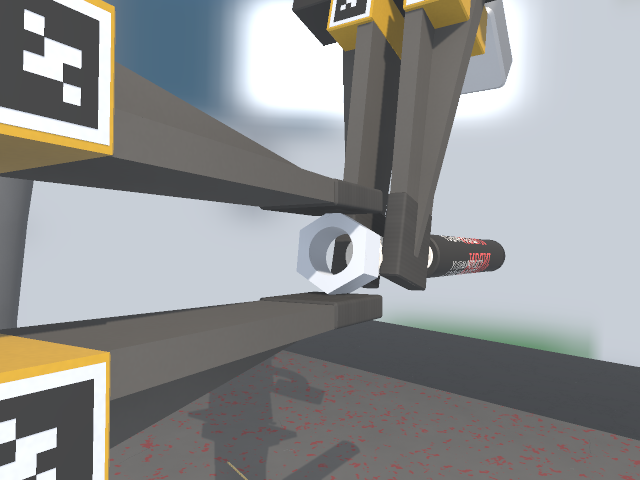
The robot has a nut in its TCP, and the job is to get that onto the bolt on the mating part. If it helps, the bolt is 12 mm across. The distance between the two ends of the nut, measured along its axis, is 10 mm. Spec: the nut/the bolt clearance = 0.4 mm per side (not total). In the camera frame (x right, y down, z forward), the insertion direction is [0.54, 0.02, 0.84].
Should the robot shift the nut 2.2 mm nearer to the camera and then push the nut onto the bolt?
No. Tilt the nut's tail end 8° toward the bottom of the picture and 5° further from the camera, pivoting on its leading end. Then make that move, and push it straight on.
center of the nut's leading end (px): (346, 256)
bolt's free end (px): (362, 256)
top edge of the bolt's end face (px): (362, 236)
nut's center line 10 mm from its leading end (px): (330, 250)
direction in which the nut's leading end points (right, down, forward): [0.46, 0.17, 0.87]
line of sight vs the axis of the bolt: 28°
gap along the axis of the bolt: 5.2 mm
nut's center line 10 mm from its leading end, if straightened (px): (327, 256)
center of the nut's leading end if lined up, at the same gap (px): (353, 256)
